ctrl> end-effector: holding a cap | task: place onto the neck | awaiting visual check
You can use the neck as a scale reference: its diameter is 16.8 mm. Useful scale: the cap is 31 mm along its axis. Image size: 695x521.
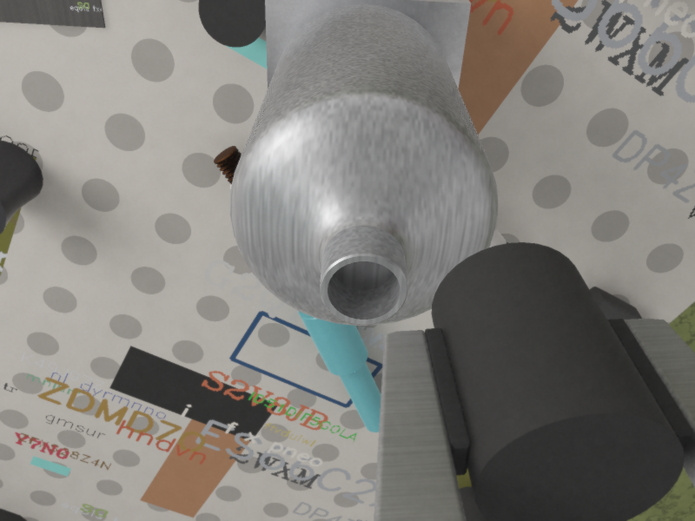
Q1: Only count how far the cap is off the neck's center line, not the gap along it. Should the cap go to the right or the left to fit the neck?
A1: It should go to the left.

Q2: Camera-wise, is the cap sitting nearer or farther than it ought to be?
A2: nearer

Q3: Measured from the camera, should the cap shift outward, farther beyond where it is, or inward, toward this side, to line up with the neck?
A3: Outward

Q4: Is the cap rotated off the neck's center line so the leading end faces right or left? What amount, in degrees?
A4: left, 3°

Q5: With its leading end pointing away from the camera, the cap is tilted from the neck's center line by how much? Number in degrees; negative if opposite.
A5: -2

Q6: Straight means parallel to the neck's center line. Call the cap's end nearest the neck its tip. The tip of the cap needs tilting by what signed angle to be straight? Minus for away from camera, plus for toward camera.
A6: -2°
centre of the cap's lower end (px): [505, 303]
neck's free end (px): [363, 291]
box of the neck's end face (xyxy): [319, 254, 408, 325]
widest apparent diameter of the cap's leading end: 154 px
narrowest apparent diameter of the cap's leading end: 111 px
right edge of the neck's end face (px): [407, 284]
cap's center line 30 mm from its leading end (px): [573, 472]
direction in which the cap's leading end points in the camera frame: [-0.04, -0.58, 0.81]
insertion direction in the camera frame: [0.02, -0.56, 0.83]
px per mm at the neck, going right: 5.3
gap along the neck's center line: 1.69 cm
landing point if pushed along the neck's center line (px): [486, 244]
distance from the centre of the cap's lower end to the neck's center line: 2.42 cm
